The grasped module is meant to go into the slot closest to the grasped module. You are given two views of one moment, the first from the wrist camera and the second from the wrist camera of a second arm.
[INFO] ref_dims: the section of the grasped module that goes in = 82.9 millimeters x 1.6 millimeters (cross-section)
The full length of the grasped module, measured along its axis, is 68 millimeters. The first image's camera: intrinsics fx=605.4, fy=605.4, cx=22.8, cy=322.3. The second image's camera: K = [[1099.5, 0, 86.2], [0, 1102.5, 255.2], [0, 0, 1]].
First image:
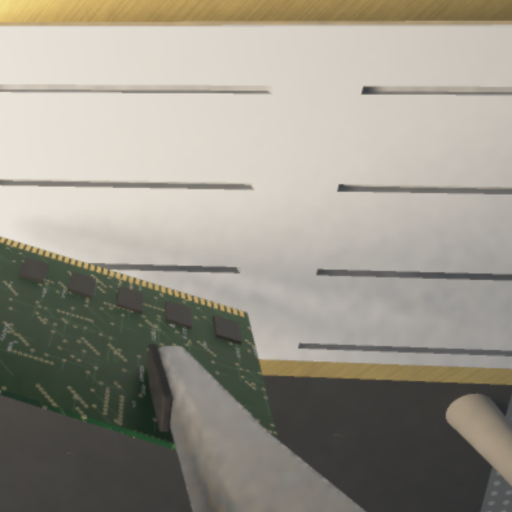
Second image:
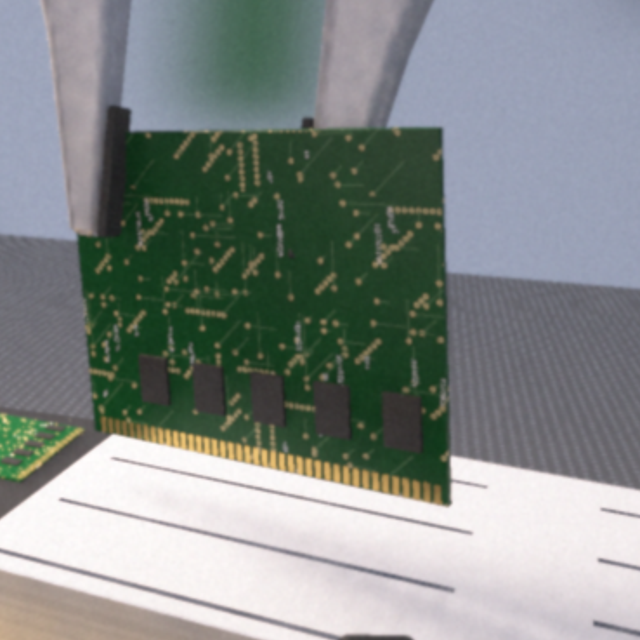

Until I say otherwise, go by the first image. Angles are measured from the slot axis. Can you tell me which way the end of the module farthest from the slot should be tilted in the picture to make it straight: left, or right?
Right
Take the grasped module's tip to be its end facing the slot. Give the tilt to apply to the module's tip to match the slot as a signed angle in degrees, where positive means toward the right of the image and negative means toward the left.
-6°
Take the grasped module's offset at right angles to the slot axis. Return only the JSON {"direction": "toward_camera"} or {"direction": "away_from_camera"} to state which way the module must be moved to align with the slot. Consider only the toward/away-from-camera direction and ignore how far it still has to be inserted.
{"direction": "away_from_camera"}
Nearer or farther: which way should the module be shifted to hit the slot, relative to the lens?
Farther
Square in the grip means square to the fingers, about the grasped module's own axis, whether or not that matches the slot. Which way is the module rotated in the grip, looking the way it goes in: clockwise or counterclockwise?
clockwise
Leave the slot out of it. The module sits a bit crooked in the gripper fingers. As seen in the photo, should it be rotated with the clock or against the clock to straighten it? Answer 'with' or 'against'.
against
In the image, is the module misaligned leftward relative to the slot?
No
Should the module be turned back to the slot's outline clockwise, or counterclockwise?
counterclockwise
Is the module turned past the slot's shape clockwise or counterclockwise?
clockwise
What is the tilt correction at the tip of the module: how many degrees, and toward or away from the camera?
2° away from the camera
